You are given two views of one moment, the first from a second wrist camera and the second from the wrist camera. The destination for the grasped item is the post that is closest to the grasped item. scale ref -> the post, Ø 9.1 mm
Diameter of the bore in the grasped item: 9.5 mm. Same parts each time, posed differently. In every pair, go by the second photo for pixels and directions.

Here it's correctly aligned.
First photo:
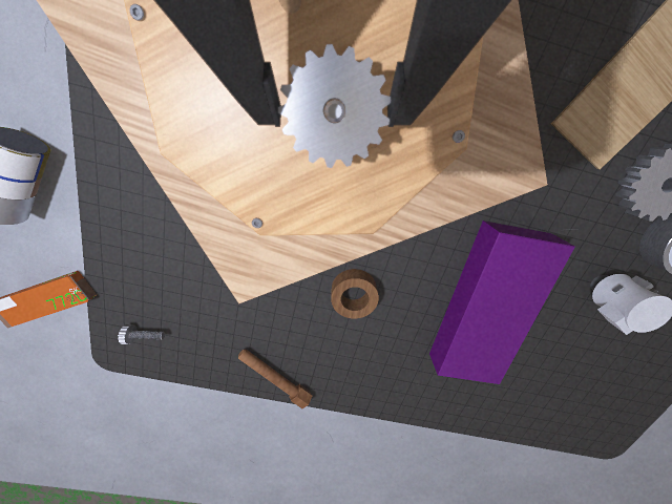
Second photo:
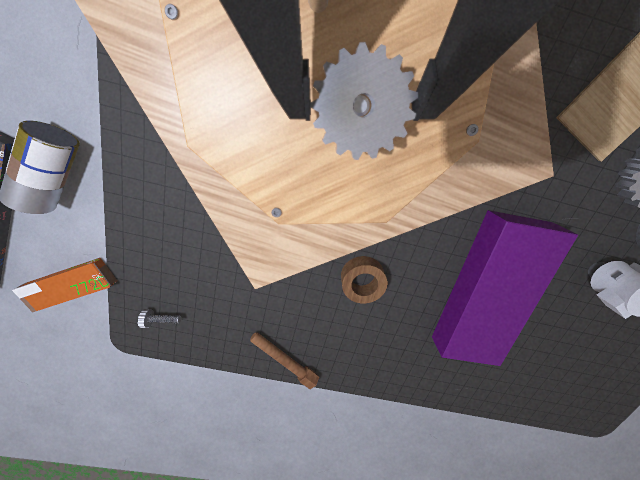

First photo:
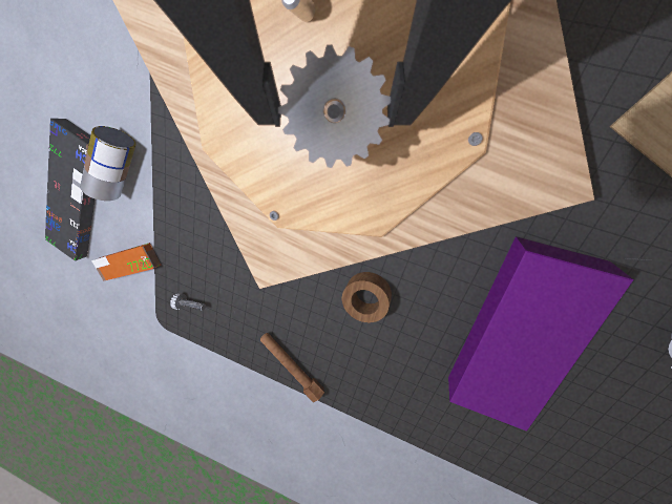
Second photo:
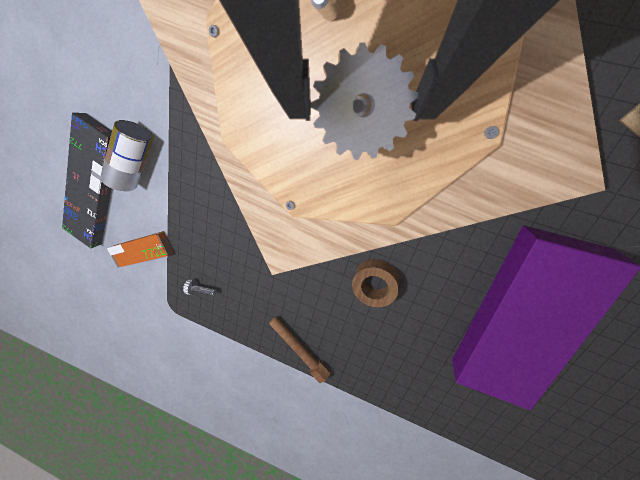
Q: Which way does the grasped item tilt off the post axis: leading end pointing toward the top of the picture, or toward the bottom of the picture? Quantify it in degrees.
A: 1° up
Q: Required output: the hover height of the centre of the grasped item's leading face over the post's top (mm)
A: 7
